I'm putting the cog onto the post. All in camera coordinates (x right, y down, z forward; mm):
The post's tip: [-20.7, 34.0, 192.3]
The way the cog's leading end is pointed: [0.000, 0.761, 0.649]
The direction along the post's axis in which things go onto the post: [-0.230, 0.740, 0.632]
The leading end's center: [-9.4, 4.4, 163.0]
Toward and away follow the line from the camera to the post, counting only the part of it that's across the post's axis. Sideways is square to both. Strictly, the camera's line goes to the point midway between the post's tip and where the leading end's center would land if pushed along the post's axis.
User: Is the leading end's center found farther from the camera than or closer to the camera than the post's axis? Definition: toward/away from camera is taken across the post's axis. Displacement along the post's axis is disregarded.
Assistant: closer
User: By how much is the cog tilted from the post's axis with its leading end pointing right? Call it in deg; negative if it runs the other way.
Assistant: +13.2
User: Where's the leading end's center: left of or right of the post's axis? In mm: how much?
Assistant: 1.9 mm right
